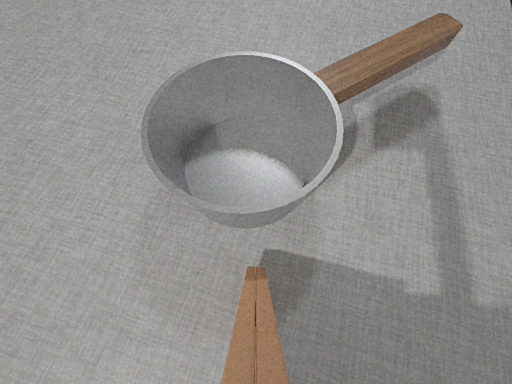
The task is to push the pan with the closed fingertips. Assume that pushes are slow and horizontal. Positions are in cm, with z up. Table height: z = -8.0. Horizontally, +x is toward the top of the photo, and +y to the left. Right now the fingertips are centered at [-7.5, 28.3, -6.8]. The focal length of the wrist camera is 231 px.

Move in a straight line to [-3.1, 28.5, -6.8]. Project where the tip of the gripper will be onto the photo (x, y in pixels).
[252, 205]

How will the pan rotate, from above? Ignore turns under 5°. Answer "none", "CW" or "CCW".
none

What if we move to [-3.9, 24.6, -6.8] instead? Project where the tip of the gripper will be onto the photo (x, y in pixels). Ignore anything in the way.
[312, 217]

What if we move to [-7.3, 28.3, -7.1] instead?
[255, 270]
